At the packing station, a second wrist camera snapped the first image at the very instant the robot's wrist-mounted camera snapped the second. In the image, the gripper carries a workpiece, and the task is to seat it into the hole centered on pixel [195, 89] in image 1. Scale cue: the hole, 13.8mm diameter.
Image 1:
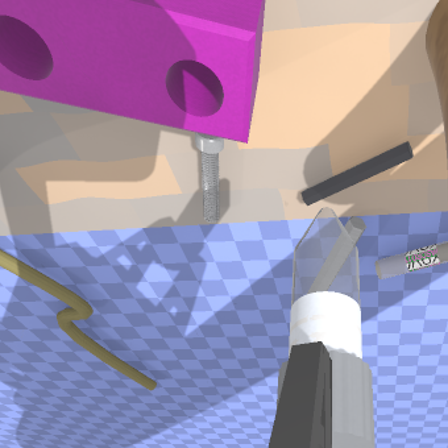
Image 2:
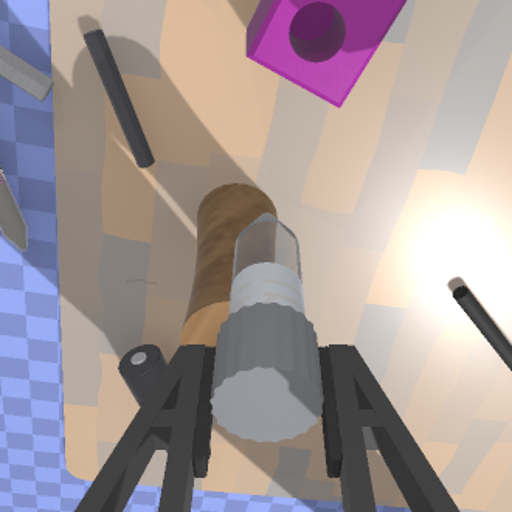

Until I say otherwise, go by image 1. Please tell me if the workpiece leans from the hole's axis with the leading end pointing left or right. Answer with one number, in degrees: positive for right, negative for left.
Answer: -1.7

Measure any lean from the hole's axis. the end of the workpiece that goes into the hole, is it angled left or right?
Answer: left

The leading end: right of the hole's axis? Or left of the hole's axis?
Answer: right

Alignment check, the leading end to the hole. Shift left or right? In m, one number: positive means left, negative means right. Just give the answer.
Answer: 0.0329

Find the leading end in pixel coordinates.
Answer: (326, 213)

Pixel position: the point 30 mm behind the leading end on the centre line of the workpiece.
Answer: (325, 331)

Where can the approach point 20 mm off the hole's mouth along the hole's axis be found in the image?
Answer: (180, 143)

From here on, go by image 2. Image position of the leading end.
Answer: (267, 219)

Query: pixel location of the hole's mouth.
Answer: (317, 33)

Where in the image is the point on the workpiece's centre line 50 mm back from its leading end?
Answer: (267, 393)

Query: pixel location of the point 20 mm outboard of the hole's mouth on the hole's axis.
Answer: (326, 54)

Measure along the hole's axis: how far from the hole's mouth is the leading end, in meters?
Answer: 0.0363 m

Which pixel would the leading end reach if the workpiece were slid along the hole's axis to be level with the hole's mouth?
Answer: (263, 153)

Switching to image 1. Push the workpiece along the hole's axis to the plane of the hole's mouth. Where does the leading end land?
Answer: (331, 108)
